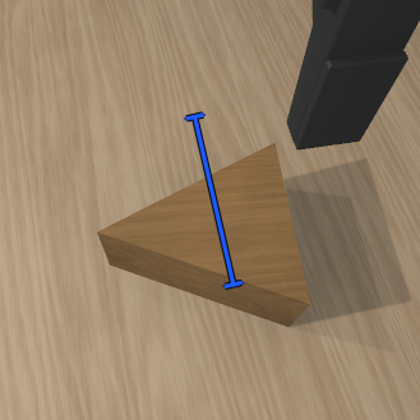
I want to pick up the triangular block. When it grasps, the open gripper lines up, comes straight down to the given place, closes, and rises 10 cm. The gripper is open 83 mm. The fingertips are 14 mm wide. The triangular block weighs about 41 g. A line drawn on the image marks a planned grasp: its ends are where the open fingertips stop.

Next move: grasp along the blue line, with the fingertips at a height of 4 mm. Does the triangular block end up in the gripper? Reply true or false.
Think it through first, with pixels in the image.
Open fingertips: (194, 116) and (233, 284)
Way in: a finger hits the triangular block at (262, 259).
Answer: false
